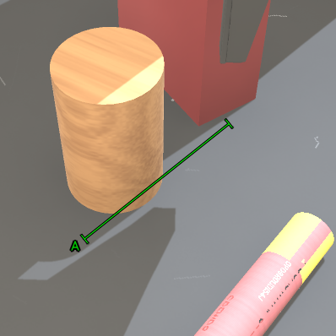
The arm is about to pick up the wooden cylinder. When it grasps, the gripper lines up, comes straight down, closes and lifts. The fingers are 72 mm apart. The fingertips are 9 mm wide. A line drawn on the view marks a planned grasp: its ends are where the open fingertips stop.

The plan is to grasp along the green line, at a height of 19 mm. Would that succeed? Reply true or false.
false
